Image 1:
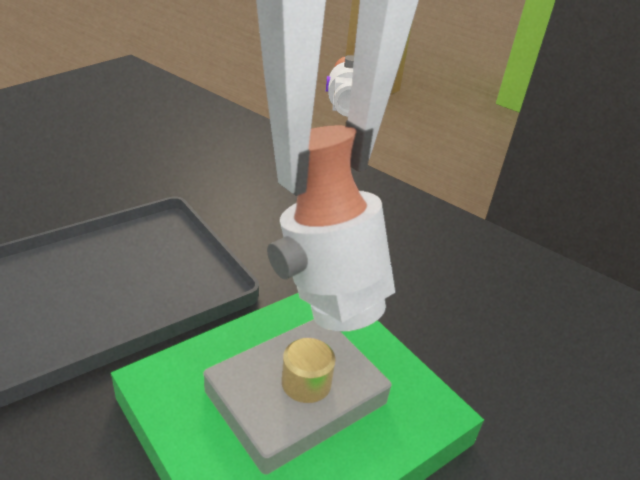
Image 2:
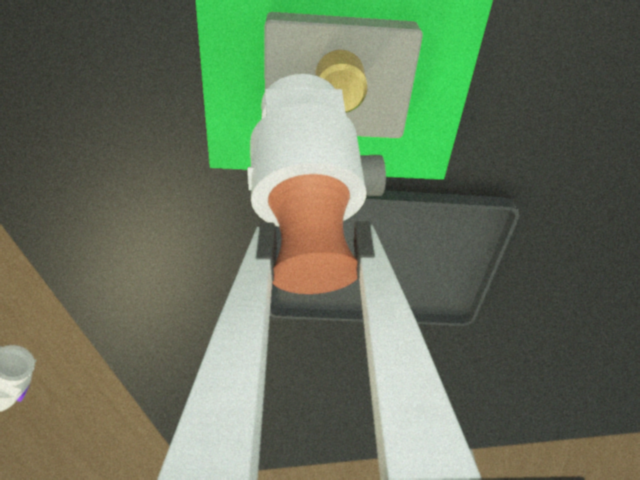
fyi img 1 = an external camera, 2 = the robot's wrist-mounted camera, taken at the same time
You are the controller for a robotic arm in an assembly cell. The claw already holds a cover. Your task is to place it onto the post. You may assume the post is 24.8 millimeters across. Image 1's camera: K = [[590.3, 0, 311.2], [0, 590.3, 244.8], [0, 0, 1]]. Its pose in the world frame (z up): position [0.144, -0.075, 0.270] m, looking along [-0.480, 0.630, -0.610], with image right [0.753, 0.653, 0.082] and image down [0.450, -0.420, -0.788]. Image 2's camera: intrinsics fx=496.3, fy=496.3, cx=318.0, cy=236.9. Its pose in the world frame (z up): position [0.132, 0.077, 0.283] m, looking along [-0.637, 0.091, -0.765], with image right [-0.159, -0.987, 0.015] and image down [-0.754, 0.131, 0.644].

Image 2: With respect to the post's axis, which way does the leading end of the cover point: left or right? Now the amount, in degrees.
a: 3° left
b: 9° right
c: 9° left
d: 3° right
a
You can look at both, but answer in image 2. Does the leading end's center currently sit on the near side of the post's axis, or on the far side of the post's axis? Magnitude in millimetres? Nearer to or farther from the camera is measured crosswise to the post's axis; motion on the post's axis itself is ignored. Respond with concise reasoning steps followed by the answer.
Image 2: leading end at [300, 104], post at [341, 91]
Image 1: leading end at [349, 310], post at [309, 354]
Let g be the gap along the axis, d the offset away from image 2's camera, and s the offset to the right in image 2
s ≈ -19.1 mm
In image 2 it looks 3.0 mm out along the axis: 0.41 g + 0.91 d + 0.09 s = 3.0
In image 1 it looks 22.1 mm out along the axis: 0.67 g + 0.5 d - 0.55 s = 22.1
Solving: g = 20.2 mm, d = -3.9 mm
Final answer: 3.9 mm to the near side
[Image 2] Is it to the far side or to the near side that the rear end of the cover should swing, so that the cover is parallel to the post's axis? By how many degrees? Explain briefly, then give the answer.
If it were straight, the cover would be seen about 25° from end-on
It's seen about 44° from end-on
Its rear end leans 44 - 25 = 19° to the far side, so its leading end points to the near side
Final answer: 19° to the near side
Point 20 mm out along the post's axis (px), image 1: [313, 324]
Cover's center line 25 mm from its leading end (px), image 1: [340, 263]
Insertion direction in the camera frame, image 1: [-0.08, 0.79, 0.61]
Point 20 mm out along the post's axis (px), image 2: [344, 110]
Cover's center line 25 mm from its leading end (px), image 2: [304, 148]
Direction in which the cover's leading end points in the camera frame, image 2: [-0.08, -0.86, 0.51]
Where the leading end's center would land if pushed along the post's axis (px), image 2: [301, 85]
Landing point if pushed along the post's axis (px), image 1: [344, 340]
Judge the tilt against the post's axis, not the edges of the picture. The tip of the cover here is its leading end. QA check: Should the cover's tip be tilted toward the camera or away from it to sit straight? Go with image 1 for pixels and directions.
The tip should be tilted 10° away from the camera.
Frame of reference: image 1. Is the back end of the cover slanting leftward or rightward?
It slants leftward.
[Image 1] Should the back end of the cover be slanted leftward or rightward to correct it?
It should be slanted rightward.
